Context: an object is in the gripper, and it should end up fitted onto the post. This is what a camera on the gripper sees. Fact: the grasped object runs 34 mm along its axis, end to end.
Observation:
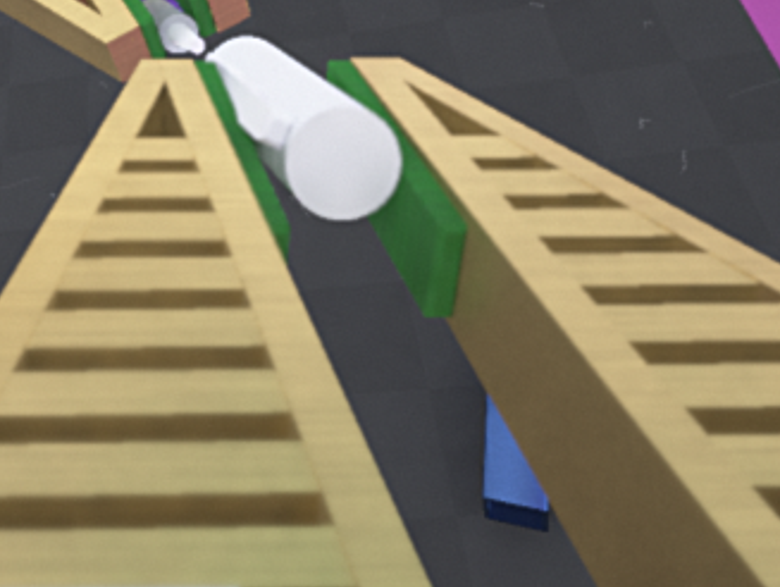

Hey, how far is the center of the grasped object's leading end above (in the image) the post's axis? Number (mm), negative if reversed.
0.1
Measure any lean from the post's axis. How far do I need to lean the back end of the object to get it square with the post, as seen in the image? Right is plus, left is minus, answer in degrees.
3.5°
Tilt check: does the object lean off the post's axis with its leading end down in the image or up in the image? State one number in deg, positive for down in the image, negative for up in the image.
-0.3
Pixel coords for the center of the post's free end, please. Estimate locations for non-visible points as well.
[197, 46]
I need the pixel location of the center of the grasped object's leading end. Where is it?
[245, 78]
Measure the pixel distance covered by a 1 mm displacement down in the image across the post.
7.4
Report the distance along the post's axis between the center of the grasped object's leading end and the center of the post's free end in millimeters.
21.0 mm
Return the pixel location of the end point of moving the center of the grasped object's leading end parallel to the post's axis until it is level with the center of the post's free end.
[197, 45]
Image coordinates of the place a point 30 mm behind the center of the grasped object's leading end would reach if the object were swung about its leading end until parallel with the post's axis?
[350, 149]
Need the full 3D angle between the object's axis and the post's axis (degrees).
3.6°
